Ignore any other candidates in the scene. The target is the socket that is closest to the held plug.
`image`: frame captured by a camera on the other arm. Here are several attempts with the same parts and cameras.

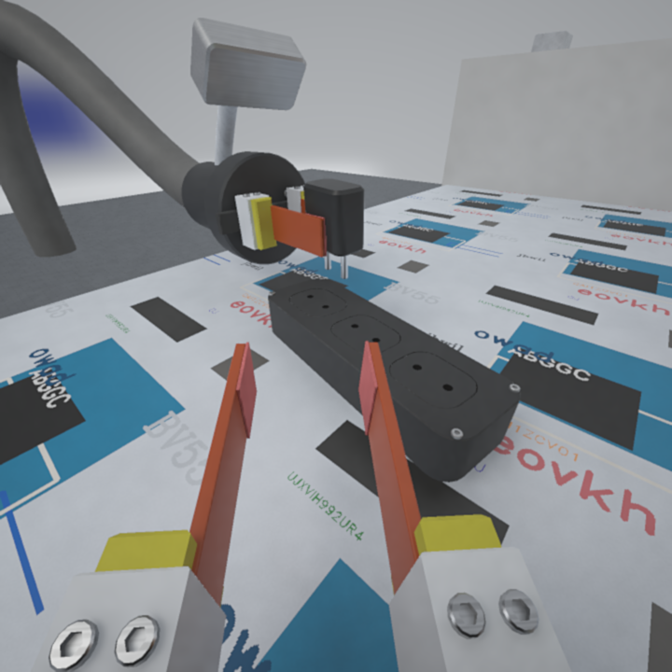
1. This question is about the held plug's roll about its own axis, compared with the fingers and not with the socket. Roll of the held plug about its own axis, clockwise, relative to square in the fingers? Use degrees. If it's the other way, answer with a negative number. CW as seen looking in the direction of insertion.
6
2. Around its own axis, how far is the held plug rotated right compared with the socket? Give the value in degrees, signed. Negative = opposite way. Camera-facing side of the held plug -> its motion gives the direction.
-1
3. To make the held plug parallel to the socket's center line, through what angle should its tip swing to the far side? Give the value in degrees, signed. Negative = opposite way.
-1
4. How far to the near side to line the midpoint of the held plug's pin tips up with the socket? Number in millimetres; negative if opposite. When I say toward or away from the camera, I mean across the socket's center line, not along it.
8

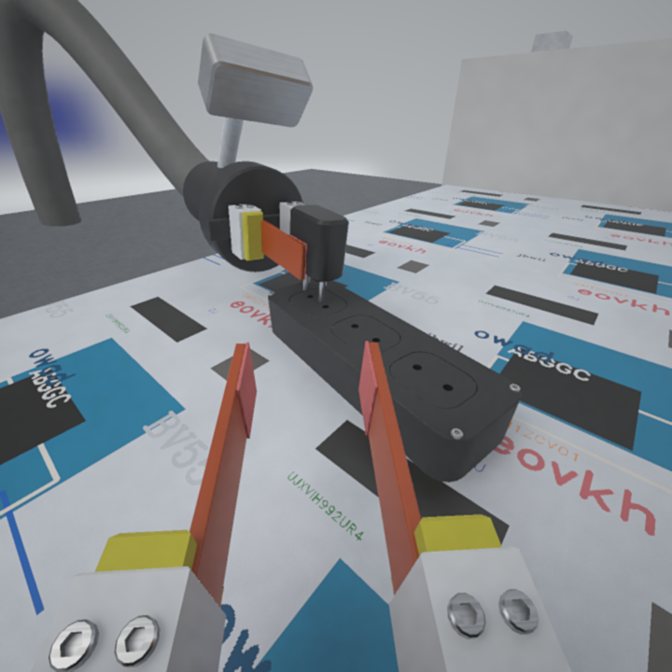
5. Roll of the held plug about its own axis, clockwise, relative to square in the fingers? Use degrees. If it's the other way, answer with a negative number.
0
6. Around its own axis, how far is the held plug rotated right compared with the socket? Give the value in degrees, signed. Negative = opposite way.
0
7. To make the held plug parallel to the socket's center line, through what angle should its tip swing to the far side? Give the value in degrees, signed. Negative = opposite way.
-1
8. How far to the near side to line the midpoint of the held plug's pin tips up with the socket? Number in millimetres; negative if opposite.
5

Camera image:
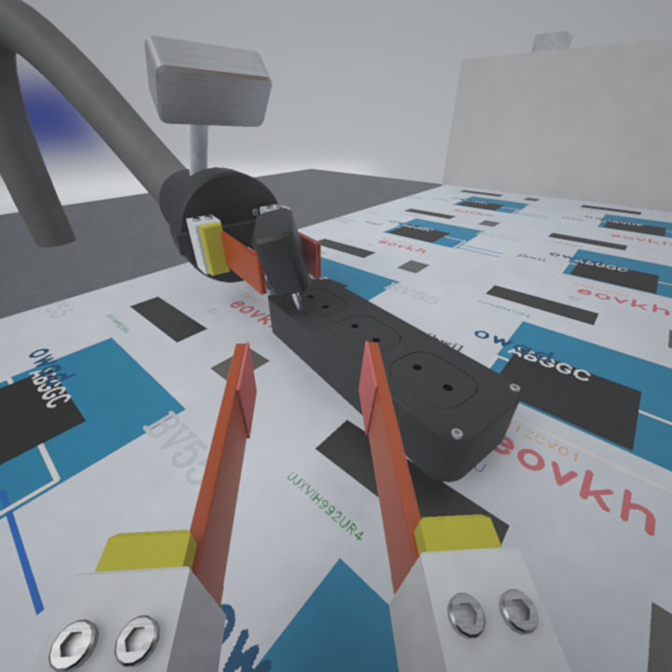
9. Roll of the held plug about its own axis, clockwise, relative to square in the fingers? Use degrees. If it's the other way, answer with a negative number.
31
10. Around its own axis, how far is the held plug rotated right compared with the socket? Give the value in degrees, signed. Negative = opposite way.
-31
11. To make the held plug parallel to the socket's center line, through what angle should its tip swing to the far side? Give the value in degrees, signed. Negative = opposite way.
-8
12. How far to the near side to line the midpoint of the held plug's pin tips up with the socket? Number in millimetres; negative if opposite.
-6

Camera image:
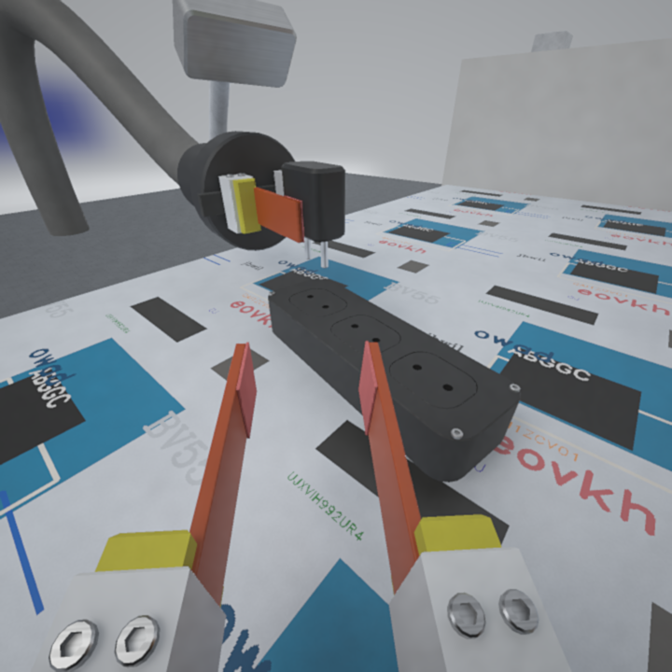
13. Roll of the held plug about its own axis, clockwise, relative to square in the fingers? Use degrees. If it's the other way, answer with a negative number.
0
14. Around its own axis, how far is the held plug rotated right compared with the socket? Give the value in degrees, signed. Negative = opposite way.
0
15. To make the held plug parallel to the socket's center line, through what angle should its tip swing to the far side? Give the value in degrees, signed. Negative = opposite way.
0
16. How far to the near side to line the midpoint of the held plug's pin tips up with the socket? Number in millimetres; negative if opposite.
0

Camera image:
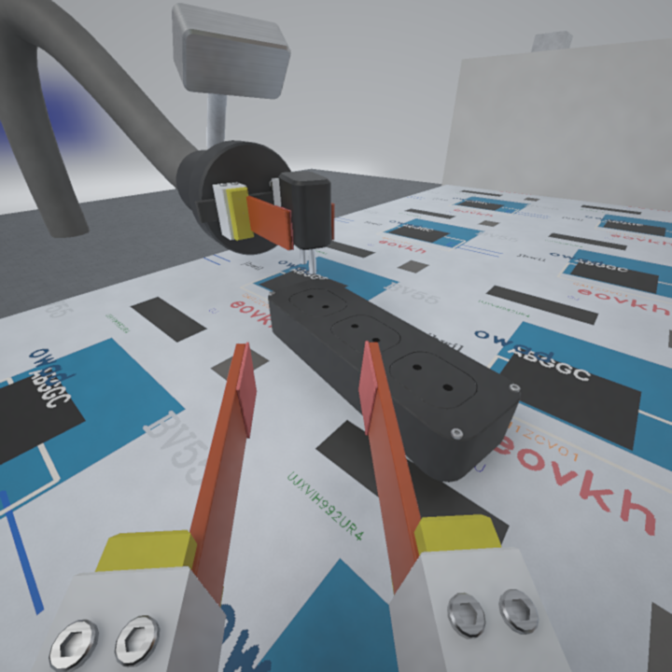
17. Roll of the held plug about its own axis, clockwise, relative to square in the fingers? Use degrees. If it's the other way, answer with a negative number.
14
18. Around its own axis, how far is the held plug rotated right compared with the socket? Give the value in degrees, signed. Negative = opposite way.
-14
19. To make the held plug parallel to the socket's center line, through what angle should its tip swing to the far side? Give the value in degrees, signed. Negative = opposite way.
0
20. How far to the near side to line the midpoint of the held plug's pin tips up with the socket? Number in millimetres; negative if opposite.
7

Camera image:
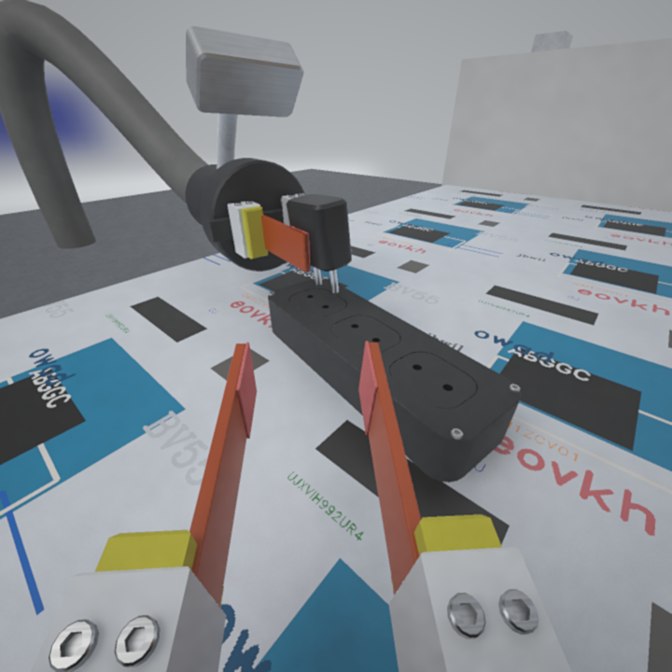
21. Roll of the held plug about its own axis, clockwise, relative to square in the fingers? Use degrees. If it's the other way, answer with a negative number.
0
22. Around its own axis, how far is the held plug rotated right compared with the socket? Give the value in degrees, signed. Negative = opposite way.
0
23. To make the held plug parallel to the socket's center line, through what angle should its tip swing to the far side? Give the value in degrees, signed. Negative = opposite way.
1
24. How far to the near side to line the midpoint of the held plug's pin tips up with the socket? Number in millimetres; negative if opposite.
-2

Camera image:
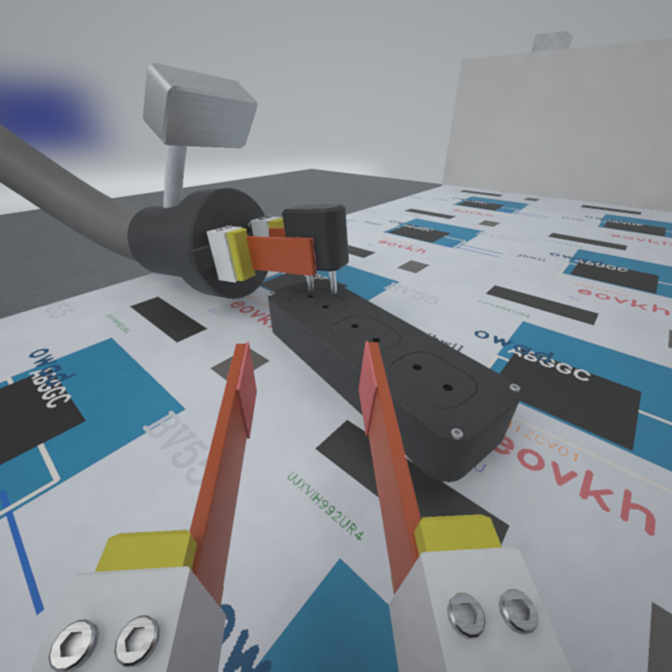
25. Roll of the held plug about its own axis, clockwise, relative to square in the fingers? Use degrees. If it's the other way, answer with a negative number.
-2
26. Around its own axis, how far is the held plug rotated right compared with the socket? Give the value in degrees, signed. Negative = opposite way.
24
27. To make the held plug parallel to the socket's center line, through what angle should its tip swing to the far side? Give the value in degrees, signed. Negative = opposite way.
6
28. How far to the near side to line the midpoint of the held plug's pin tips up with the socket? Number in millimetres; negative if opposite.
6

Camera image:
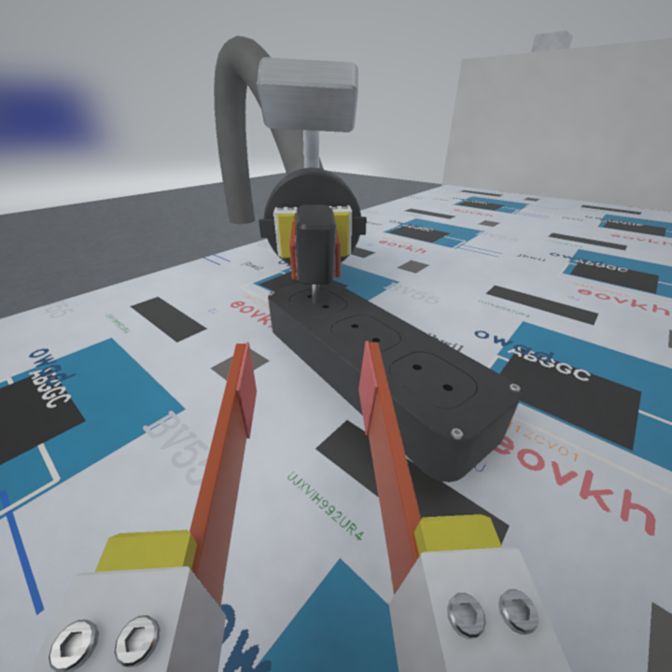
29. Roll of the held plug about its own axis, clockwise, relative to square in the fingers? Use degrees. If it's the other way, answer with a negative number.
0
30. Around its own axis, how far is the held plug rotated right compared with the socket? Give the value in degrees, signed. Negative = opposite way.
-33
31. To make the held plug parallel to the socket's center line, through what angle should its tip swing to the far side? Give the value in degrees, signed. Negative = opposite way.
-5
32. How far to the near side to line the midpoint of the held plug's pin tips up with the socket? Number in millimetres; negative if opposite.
5
